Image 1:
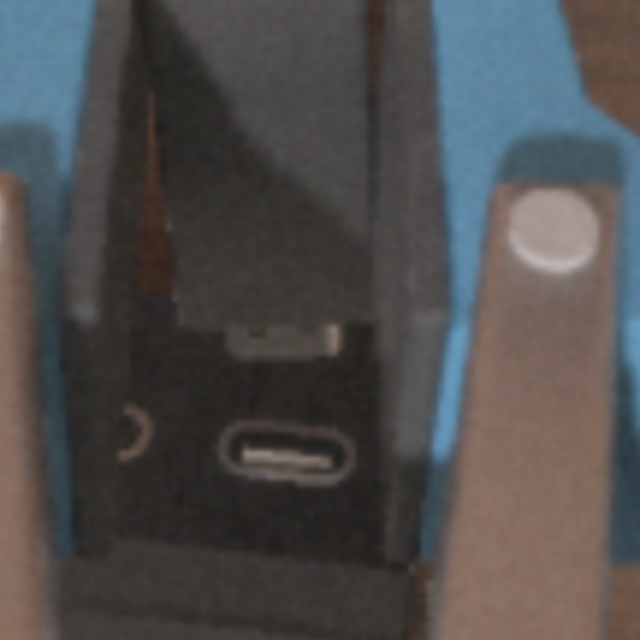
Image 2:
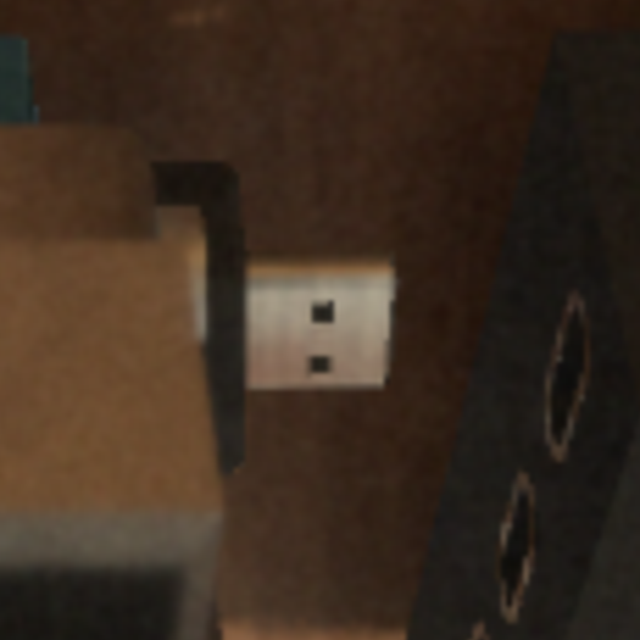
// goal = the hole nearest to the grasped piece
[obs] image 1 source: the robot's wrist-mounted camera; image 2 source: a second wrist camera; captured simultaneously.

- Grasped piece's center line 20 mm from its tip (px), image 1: [270, 157]
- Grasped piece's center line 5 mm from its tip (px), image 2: [283, 318]

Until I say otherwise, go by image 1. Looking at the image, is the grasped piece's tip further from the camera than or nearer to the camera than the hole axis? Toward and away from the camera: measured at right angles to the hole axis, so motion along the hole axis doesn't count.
Further

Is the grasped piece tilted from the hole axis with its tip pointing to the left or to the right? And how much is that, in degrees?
2 degrees right

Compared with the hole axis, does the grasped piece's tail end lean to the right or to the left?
Left
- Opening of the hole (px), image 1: [286, 451]
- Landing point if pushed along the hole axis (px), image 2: [551, 315]
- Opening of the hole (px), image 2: [567, 377]
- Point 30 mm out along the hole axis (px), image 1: [283, 186]
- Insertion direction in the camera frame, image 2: [1.00, -0.01, -0.01]
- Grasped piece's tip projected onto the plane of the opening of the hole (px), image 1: [285, 405]

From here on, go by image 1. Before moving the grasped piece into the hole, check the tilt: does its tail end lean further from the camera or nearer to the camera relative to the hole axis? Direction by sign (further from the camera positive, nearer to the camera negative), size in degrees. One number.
2

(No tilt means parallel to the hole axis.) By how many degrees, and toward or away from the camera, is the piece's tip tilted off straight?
2 degrees, toward the camera.
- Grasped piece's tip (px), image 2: [390, 317]

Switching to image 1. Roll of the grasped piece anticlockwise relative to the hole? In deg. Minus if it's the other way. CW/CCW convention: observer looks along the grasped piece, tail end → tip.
8

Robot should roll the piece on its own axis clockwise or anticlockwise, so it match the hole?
clockwise
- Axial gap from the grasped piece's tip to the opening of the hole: 7.5 mm

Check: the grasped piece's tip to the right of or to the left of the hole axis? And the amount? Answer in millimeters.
0.0 mm
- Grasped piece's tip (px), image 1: [285, 345]
